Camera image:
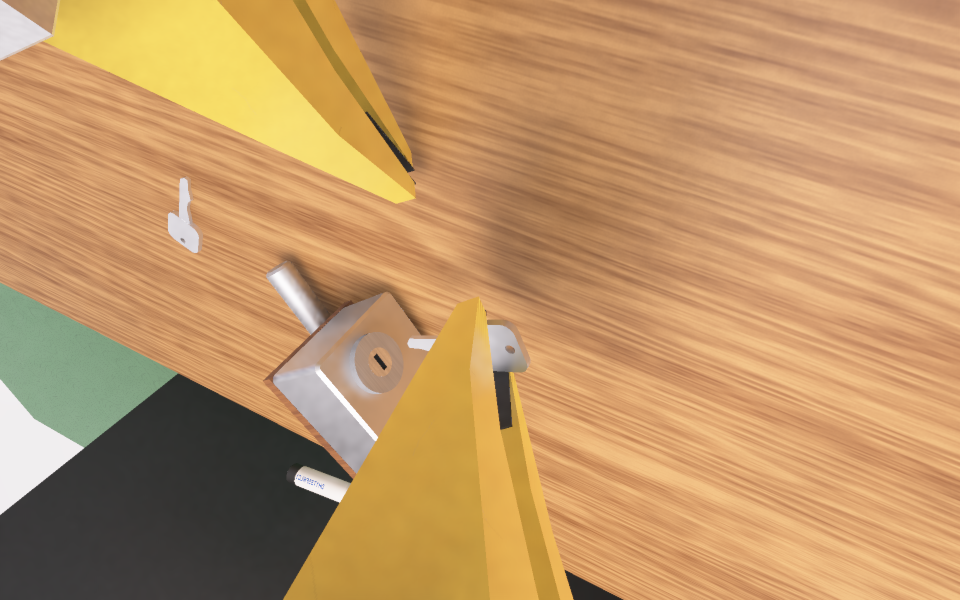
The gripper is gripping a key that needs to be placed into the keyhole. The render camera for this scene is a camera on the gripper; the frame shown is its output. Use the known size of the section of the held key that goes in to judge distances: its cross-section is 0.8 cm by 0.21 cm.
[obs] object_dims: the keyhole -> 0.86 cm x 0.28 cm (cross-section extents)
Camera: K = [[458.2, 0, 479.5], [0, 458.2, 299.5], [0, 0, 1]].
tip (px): [409, 344]
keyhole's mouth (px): [380, 361]
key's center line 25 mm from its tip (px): [454, 345]
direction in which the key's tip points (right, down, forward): [-0.81, 0.04, 0.59]
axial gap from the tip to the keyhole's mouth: 0.0264 m
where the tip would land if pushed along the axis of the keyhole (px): [371, 354]
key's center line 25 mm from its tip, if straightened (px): [452, 332]
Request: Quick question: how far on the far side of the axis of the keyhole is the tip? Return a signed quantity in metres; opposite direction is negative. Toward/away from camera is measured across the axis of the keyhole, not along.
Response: -0.0042
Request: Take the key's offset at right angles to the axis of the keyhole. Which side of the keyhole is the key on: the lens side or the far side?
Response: the lens side
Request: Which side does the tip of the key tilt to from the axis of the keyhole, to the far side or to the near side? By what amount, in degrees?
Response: 0 deg
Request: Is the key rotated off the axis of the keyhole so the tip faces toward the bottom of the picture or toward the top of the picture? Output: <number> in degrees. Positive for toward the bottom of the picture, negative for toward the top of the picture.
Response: -12
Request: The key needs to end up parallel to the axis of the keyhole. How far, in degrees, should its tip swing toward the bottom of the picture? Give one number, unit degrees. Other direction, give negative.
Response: +12
